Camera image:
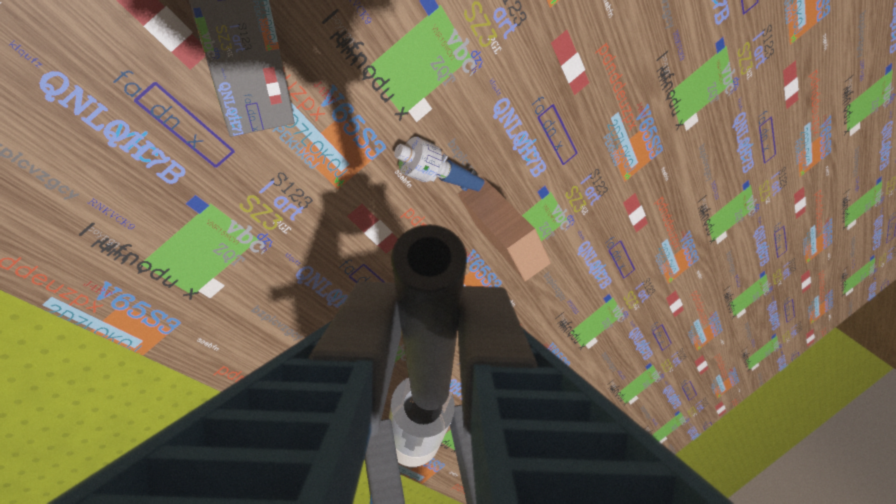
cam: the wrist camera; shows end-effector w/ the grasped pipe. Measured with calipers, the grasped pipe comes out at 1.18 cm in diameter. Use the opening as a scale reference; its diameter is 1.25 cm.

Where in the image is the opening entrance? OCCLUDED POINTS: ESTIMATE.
(423, 405)
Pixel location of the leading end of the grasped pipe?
(430, 390)
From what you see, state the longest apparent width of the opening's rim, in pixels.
39 px
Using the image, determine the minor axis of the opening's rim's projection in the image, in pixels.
38 px
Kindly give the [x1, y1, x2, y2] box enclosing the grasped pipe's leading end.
[411, 371, 449, 410]
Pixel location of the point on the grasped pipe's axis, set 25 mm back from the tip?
(430, 369)
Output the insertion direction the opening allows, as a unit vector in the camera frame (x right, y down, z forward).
[-0.13, 0.55, 0.82]
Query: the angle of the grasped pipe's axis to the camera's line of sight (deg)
12 deg
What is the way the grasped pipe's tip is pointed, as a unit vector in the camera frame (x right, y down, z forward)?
[-0.03, 0.44, 0.90]
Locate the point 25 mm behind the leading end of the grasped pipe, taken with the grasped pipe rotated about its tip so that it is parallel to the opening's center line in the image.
(440, 358)
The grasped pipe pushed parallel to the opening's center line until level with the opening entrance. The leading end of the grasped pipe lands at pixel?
(426, 401)
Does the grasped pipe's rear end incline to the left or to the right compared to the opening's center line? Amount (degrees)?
Left, 4 deg
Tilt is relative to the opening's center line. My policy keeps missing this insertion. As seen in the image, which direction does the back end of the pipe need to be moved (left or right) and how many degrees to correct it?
Right, 4 degrees
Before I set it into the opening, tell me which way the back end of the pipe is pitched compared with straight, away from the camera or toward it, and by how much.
Toward the camera by 9°
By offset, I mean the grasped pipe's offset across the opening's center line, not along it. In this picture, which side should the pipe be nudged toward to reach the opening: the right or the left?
It should be nudged toward the left.
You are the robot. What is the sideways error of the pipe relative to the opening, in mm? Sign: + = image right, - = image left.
+0.8 mm
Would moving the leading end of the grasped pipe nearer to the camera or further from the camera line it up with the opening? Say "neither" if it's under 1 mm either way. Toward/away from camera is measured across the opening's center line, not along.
Nearer
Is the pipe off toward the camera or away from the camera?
away from the camera
